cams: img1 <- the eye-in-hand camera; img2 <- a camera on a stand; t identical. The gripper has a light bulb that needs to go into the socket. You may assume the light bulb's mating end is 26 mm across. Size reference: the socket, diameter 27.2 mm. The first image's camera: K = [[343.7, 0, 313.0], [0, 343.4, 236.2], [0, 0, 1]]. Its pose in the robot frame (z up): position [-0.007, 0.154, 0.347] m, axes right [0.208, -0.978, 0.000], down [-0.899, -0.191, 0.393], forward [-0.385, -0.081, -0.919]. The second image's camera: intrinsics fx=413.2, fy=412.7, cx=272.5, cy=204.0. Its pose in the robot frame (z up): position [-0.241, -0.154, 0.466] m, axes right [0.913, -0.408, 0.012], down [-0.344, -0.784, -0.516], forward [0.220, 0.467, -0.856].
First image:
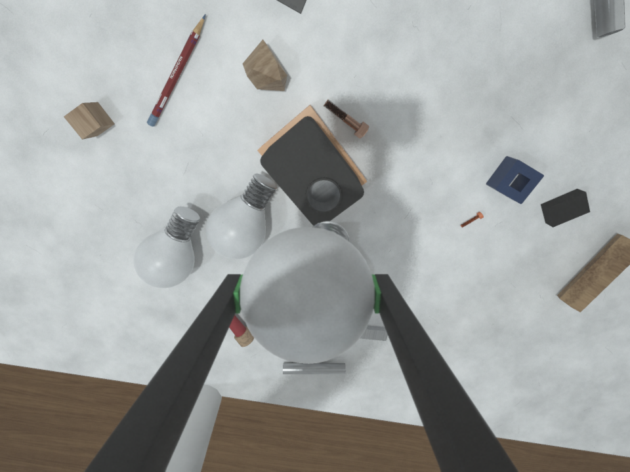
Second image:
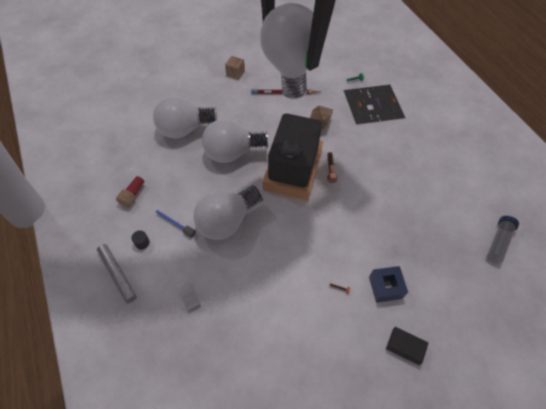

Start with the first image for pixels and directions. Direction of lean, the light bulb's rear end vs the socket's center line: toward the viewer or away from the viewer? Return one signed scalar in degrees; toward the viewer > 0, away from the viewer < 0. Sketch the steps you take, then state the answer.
Leading end at (328, 240)
50 mm back along its center line: (311, 282)
If it were straight, that would be at (333, 284)
The difference has a component of 2.9 px toward the viewer
At about 1.87 px/mm, that's 2.9 / 1.87 = 1.6 mm
Its rear end leans asin(1.6 / 50) = 2° that way, so its leading end points away from the viewer
So: 2
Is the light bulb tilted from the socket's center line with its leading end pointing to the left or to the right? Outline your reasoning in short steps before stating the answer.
Leading end at (328, 240)
50 mm back along its center line: (311, 282)
If it were straight, that would be at (333, 284)
The difference has a component of 20.8 px to the left
At about 2.16 px/mm, that's 20.8 / 2.16 = 9.6 mm
Its rear end leans asin(9.6 / 50) = 11° that way, so its leading end points to the right
So: Right
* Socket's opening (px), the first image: (323, 196)
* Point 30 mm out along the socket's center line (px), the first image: (324, 207)
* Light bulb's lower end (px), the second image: (294, 92)
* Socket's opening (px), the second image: (290, 148)
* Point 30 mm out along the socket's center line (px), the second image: (291, 132)
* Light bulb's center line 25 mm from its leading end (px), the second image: (293, 71)
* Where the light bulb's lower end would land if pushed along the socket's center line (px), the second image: (290, 148)
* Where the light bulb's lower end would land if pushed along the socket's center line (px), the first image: (324, 196)
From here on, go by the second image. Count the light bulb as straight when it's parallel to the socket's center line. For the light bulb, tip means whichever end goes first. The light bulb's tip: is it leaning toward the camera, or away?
toward
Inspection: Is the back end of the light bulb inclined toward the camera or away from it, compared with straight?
The back end is inclined 9° away from the camera.
